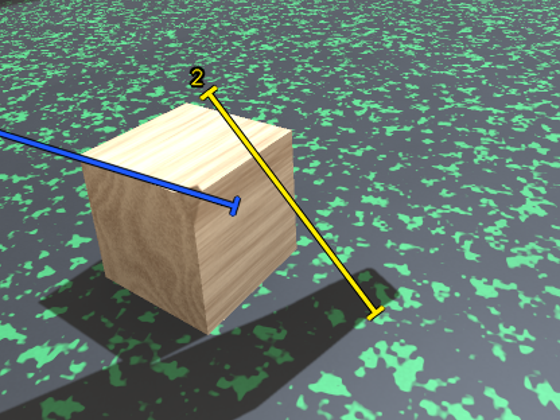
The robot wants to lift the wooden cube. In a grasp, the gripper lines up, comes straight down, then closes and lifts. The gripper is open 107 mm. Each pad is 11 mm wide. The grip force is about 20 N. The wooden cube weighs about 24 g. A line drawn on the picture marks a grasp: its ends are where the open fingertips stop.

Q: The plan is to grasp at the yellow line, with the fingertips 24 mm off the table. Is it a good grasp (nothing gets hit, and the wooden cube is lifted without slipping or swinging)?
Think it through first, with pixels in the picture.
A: Open fingertips: (208, 92) and (375, 313)
Way in: clear.
The fingers overlap it by 10 mm from their tips.
They meet a corner or a slope.
That's too steep for friction to hold.
Answer: No.
